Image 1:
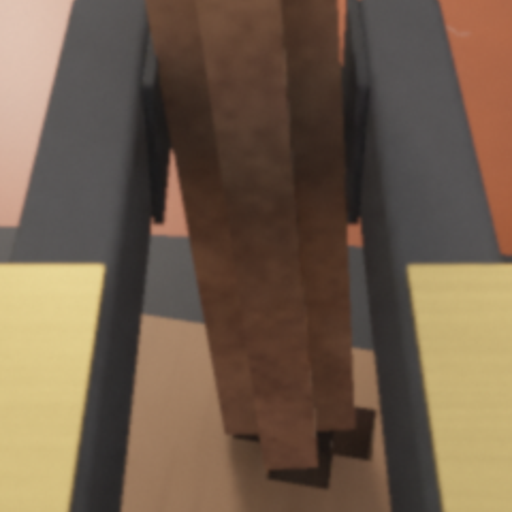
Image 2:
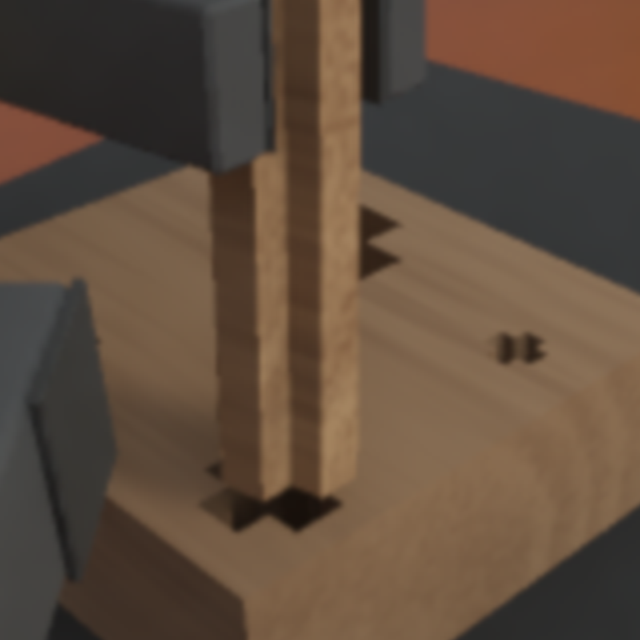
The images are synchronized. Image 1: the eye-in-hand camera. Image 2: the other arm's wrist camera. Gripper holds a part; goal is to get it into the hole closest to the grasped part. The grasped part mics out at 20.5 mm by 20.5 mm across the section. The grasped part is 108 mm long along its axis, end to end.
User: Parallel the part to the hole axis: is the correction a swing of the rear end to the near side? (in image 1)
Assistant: No
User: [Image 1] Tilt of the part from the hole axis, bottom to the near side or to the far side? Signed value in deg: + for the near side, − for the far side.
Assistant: -4.3
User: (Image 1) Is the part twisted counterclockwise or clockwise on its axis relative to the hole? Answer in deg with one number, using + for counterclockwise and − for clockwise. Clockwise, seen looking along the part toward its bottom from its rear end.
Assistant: 9.2
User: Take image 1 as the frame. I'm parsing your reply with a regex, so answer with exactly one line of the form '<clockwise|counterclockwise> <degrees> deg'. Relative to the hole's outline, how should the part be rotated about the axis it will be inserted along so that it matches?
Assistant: clockwise 9.2 deg
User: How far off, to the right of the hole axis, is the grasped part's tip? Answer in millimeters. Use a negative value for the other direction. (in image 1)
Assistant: -2.9
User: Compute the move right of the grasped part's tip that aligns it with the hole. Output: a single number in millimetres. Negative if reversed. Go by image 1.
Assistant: 2.9
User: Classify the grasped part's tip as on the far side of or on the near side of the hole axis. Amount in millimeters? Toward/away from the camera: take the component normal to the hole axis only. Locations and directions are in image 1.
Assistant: Far side, 0.4 mm
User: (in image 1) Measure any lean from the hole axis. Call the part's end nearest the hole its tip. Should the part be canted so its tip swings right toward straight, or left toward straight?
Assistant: Left
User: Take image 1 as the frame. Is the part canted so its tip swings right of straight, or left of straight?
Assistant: Right
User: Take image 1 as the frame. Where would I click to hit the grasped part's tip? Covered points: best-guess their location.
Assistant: (289, 409)
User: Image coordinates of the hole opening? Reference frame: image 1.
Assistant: (305, 423)
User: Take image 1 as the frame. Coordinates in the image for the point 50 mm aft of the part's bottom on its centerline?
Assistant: (265, 192)
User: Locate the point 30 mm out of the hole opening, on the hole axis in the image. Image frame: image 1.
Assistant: (321, 297)
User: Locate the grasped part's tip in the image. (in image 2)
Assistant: (287, 465)
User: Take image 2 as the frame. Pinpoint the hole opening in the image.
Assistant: (273, 486)
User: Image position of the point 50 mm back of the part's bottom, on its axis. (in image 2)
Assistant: (282, 149)
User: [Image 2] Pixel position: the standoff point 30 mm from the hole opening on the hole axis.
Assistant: (260, 319)
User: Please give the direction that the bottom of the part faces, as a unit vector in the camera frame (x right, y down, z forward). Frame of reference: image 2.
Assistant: [-0.03, 0.89, 0.45]
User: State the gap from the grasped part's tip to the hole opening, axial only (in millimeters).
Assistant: 2.6 mm
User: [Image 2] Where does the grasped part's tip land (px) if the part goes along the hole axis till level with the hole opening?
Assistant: (288, 479)
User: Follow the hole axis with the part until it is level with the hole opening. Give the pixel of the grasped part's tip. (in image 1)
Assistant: (288, 419)
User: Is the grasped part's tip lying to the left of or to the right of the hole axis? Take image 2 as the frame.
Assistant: Right
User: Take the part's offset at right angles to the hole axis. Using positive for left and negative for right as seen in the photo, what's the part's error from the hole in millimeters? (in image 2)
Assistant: -2.5 mm
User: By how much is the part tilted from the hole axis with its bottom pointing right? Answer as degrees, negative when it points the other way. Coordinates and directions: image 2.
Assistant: -2.7
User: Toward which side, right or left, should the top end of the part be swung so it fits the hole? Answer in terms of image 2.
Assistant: left
